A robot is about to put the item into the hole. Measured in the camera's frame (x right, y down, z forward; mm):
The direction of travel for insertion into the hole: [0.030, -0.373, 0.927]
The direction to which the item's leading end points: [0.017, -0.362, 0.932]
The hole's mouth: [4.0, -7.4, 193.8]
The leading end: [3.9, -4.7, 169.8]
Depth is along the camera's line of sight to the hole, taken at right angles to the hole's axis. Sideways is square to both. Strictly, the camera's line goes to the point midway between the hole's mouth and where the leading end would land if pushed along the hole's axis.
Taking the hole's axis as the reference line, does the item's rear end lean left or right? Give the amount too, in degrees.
1° right
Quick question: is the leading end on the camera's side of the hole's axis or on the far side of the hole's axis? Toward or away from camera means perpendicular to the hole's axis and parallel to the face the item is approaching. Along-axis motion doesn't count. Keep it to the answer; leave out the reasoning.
Camera's side
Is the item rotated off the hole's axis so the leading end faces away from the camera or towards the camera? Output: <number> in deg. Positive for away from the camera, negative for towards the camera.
1
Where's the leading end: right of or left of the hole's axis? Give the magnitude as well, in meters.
0.0004 m right
